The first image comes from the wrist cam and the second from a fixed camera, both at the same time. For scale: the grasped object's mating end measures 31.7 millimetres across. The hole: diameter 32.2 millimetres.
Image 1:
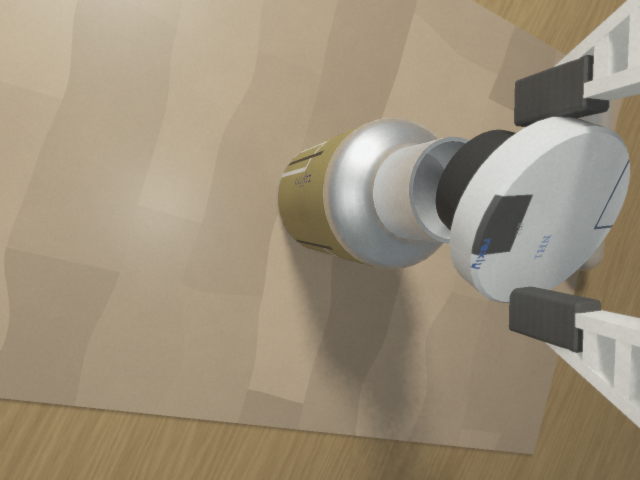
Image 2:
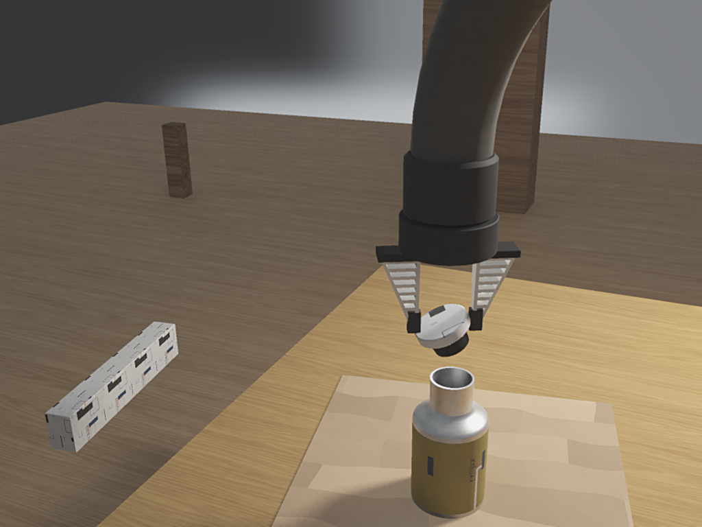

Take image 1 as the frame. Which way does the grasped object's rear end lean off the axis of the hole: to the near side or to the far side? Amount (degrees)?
3° to the far side
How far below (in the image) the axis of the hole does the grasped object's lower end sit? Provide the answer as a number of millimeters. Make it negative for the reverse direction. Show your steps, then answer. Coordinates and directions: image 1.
Leading end at [481, 183], hole at [454, 190]
Gap along the axis ≈ 24.2 mm
Pushed straight in, it lands at [428, 187]
Its miss has a component of 4.8 px toward the top of the picture
Scale that way ≈ 3.09 px/mm
Offset = 4.8 / 3.09 = 1.6 mm
So: -1.6
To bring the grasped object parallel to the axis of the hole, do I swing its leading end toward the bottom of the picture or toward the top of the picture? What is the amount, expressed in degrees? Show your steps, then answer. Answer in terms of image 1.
Leading end at [481, 183]
20 mm back along its center line: [540, 217]
If it were straight, that would be at [544, 178]
The difference has a component of 38.9 px toward the bottom of the picture
At about 4.4 px/mm, that's 38.9 / 4.4 = 8.8 mm
Its rear end leans asin(8.8 / 20) = 26° that way, so its leading end points toward the top of the picture
So: 26° down
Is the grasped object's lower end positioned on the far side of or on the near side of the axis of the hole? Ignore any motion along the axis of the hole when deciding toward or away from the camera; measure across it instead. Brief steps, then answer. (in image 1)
Image 1: leading end at [481, 183], hole at [454, 190]
Image 2: leading end at [451, 344], hole at [452, 377]
Let g be the gap along the axis, d the offset away from image 1's camera, and s the offset downward in image 1
s ≈ -1.5 mm
In image 1 it looks 6.9 mm out along the axis: 0.62 g + 0.79 d + 0.01 s = 6.9
In image 2 it looks 26.1 mm out along the axis: 0.86 g - 0.49 d - 0.14 s = 26.1
Solving: g = 24.2 mm, d = -10.3 mm
So: Near side
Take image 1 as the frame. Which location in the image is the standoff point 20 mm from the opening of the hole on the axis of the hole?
[500, 187]
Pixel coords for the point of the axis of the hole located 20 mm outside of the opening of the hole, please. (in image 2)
[453, 355]
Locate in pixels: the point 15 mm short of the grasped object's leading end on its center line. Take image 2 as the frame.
[444, 330]
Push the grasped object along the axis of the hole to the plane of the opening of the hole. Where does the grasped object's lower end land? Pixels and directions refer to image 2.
[450, 371]
